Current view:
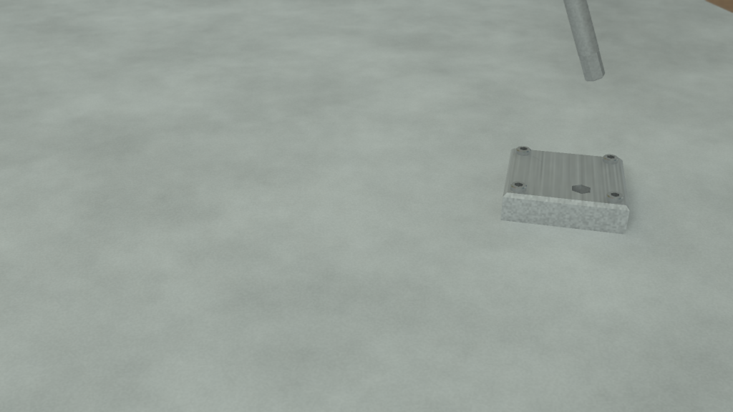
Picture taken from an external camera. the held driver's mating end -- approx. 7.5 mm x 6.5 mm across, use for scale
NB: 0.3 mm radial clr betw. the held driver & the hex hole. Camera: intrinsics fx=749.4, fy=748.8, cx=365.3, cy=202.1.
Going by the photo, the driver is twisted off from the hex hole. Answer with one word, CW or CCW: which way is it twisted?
CW
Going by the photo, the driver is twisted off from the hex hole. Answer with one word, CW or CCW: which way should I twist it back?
CCW
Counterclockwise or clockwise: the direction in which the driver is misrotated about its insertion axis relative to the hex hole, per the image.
clockwise
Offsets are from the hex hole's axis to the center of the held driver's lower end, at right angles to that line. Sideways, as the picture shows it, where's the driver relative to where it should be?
Too far left
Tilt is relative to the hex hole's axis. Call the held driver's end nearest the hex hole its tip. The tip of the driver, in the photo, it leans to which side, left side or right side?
right
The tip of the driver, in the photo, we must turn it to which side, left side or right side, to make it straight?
left
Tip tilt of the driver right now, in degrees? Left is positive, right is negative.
-21°
